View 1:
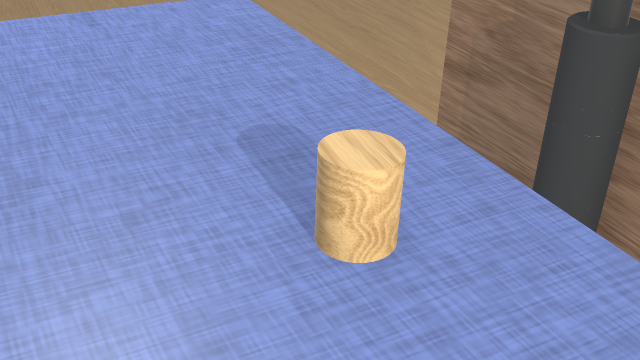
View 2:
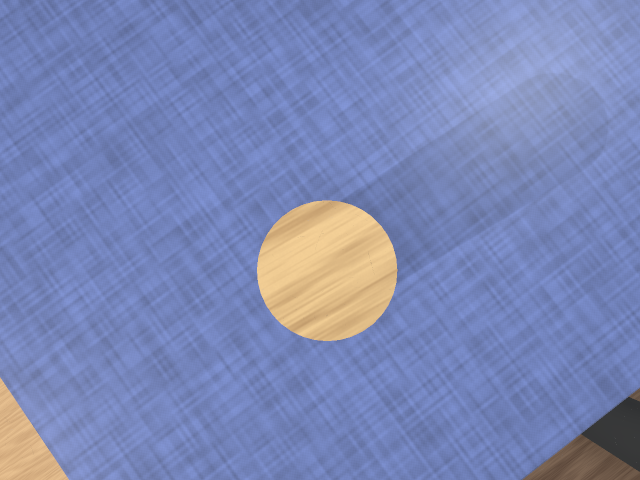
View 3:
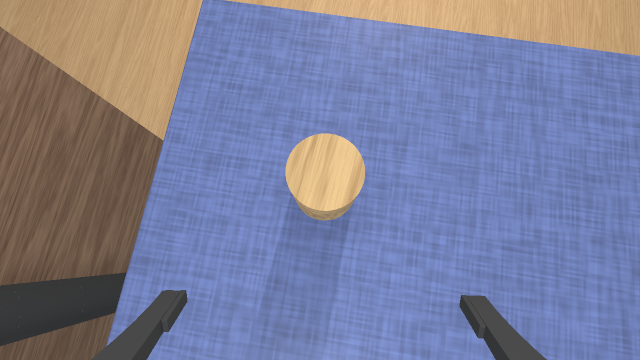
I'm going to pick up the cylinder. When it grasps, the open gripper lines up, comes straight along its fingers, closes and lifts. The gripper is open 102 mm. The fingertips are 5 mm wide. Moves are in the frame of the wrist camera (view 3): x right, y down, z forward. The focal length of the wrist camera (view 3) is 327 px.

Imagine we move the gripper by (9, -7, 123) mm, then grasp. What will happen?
The fingers miss it, and close on air.

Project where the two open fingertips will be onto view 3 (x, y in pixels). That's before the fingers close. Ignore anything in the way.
(265, 228) and (400, 230)

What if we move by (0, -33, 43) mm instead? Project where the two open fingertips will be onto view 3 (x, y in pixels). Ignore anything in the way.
(221, 201) and (423, 204)

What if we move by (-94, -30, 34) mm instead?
(22, 208) and (233, 211)

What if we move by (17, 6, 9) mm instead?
(237, 302) and (492, 306)

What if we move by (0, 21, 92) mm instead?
(244, 277) and (399, 280)

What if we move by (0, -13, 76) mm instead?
(238, 230) and (405, 233)

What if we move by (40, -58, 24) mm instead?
(297, 147) and (525, 150)

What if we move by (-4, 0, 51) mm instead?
(218, 261) and (410, 264)

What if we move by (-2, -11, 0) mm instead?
(183, 266) and (455, 270)
